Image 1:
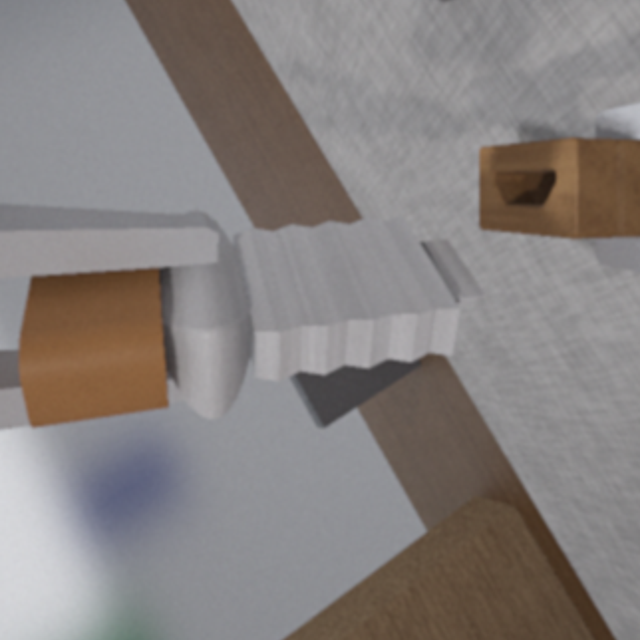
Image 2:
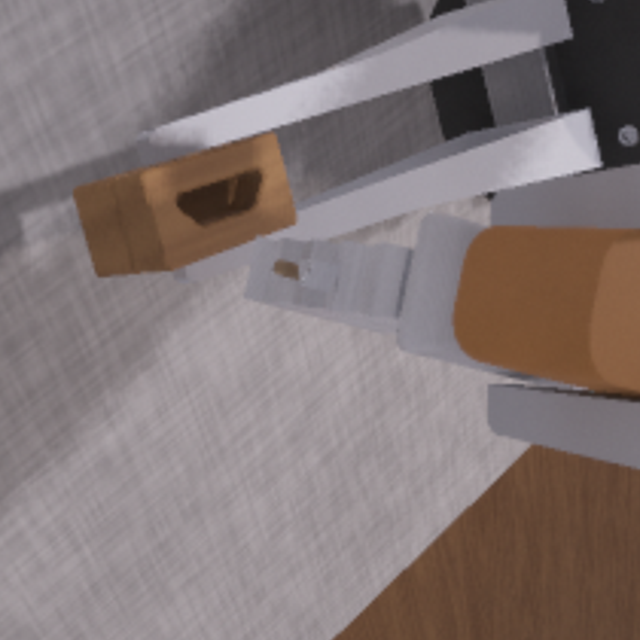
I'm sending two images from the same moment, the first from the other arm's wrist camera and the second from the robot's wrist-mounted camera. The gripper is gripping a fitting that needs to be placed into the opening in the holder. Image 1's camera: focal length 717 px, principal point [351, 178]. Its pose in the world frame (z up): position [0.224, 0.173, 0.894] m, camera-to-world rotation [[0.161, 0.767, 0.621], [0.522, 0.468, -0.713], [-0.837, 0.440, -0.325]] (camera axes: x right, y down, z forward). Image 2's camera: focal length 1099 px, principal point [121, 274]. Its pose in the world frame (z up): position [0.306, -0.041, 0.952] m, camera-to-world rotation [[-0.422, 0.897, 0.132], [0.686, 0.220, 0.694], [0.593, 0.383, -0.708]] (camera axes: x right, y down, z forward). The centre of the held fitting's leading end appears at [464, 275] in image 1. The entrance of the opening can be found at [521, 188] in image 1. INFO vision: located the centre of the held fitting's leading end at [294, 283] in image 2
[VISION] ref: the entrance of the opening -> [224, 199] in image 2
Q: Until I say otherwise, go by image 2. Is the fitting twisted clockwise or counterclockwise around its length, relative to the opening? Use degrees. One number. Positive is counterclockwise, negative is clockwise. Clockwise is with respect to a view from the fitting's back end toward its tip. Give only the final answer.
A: -29

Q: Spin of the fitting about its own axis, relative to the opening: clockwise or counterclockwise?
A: clockwise

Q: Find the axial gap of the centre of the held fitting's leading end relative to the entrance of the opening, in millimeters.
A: 12.0 mm

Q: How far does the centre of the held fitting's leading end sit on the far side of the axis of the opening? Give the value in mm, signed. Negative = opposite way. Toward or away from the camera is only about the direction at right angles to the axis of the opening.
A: 2.7

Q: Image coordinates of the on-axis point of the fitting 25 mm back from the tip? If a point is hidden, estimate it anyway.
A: [400, 295]

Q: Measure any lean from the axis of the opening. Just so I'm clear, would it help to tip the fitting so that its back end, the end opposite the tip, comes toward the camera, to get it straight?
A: No

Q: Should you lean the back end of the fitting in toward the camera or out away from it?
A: away

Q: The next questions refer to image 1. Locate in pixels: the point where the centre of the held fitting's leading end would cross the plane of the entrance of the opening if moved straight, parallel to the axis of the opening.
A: [521, 272]

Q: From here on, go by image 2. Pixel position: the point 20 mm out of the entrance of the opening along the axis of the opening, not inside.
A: [305, 185]

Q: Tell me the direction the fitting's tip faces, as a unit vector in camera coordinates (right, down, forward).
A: [-0.46, -0.06, 0.89]

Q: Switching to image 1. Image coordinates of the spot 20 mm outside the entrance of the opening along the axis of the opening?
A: [424, 188]

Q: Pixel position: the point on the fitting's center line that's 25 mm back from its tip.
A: [327, 291]

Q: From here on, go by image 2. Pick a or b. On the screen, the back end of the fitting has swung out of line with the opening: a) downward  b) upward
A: a

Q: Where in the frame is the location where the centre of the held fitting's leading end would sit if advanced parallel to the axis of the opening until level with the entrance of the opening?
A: [247, 286]

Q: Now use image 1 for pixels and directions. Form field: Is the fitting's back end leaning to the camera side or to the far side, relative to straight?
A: The back end leans 7° to the far side.

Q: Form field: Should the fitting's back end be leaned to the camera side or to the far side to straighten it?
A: The back end should be leaned 7° to the camera side.

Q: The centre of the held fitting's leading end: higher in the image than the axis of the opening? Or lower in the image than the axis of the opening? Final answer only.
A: lower

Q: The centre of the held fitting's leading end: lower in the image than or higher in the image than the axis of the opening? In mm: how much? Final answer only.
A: lower, 15.3 mm
